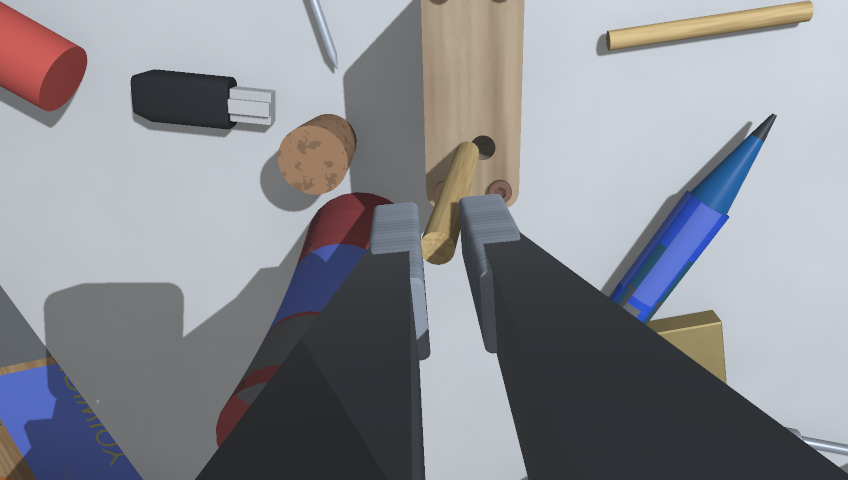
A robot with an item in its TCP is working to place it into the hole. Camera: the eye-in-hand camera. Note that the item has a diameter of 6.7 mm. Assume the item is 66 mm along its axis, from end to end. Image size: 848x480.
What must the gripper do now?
Tilt the item's rear end 5° to the right, pivoting on its leading end. Shift the item 4.3 mm to the right and 1.4 mm toward the top of the picture. Then push it straight in.

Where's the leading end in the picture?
(467, 153)

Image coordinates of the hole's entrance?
(482, 147)

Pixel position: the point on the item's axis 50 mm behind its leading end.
(446, 217)

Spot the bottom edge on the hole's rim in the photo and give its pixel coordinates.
(482, 160)

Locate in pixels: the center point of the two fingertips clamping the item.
(440, 230)

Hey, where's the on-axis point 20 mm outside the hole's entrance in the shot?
(485, 166)

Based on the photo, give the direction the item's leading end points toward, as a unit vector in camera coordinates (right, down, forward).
[0.15, -0.39, 0.91]

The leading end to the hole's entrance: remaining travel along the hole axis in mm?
Unclear when looking along the axis: probably 0 to 10 mm. A look from the side would settle it.

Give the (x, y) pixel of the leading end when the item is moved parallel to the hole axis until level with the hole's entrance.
(467, 152)

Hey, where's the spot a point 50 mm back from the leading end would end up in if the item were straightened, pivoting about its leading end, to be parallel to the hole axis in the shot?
(469, 211)
